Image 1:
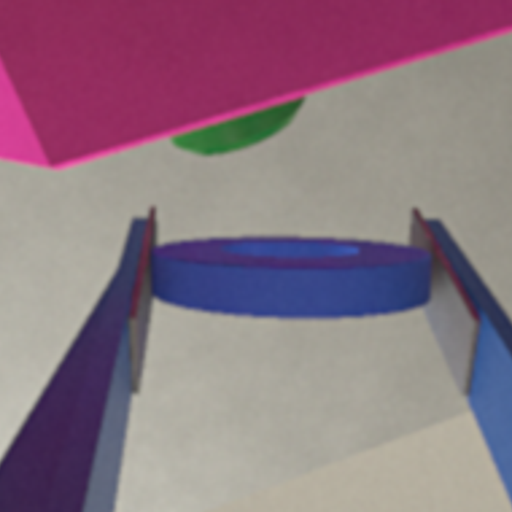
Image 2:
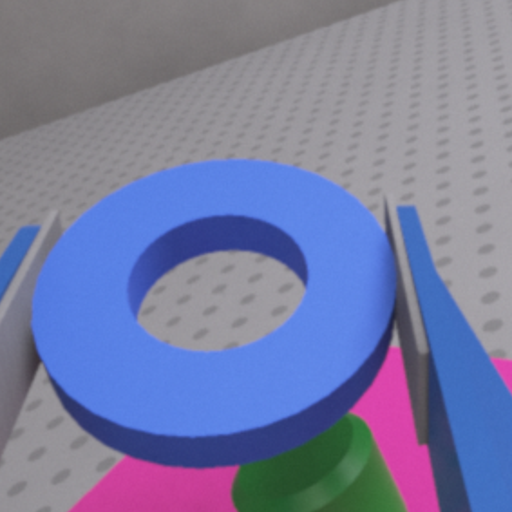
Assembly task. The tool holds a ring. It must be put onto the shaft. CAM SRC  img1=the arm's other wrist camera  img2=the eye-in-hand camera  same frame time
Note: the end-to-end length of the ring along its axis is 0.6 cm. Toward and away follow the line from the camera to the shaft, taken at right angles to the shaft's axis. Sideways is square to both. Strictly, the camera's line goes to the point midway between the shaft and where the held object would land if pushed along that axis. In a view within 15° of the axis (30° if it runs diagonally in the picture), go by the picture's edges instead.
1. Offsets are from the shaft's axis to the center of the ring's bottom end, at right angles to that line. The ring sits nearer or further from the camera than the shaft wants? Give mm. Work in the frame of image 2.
Further, 2 mm.
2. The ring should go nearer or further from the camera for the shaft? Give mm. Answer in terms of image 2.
Nearer, 2 mm.
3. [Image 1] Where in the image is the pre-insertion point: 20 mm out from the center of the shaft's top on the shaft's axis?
(287, 260)
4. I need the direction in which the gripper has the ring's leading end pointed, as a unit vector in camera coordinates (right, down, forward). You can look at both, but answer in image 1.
[0.01, -1.00, -0.08]
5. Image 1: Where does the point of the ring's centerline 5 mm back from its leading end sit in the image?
(288, 285)
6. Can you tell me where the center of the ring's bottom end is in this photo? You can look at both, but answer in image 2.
(224, 314)
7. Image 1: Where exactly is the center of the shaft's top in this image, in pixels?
(241, 128)
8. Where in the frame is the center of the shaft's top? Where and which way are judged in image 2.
(295, 451)
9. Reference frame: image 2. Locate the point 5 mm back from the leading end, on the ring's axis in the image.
(219, 284)
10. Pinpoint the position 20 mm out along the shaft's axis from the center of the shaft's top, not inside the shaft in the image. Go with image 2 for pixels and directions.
(225, 314)
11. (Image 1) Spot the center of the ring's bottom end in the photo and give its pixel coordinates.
(289, 248)
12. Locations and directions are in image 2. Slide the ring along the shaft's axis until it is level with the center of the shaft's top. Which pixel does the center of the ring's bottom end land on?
(291, 444)
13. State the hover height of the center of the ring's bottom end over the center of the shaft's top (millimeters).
19 mm
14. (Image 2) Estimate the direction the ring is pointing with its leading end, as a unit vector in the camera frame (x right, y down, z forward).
[-0.03, 0.74, 0.67]
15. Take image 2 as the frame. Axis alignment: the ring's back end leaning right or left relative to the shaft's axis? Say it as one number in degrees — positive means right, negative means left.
11
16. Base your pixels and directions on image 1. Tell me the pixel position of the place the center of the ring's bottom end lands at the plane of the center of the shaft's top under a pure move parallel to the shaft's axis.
(245, 123)
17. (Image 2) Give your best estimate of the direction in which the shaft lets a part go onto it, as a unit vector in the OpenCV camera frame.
[0.34, 0.86, 0.37]
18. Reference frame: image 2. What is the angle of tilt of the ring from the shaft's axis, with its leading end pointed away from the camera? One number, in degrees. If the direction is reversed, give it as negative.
27
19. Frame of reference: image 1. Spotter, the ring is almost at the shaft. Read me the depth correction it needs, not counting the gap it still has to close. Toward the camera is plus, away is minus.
+2 mm
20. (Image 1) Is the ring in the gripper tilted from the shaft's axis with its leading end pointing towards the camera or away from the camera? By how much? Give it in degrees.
Away, 21°
